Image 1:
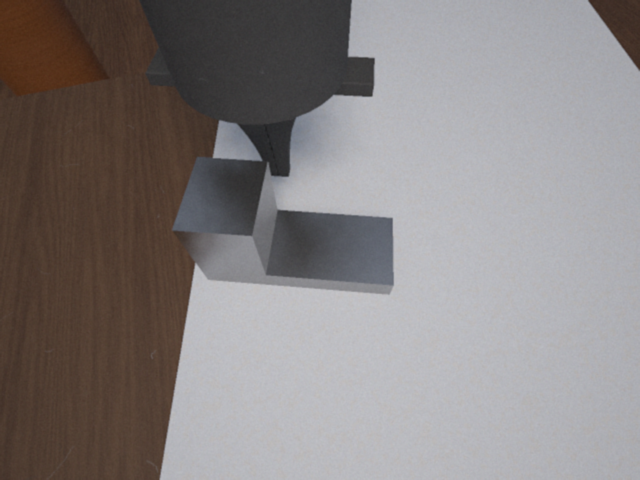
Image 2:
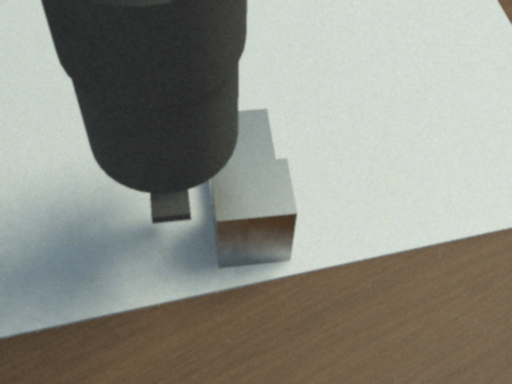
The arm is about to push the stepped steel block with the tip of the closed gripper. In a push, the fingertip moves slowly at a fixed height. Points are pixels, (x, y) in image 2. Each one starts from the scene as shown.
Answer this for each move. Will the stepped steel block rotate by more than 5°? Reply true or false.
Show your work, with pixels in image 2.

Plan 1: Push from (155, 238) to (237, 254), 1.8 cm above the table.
Center of mass: (247, 196)
Looking along the push, its line passes 3.4 cm right of the center of mass.
Pushing on the right turns it counterclockwise.
Answer: true

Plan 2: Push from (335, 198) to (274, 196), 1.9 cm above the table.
Center of mass: (247, 196)
The line of the push goes through the center of mass.
That leaves almost no lever to turn it.
Answer: false
